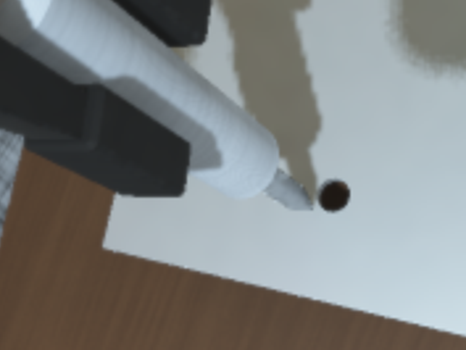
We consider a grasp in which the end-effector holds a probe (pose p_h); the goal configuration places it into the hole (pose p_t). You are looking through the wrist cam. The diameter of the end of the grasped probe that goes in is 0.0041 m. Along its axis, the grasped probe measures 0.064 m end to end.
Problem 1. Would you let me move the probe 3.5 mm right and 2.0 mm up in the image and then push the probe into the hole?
Not yet. Swing the probe's back end 6° right and 4° down in the image, pivoting on its tip. Then make that move, and slide it straight in.
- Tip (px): (311, 208)
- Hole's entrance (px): (333, 195)
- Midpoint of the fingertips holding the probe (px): (167, 95)
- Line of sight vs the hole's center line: 22°
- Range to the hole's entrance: 12.7 cm
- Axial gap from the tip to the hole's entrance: 0.2 mm
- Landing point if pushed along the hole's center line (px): (311, 208)
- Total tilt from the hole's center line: 7°
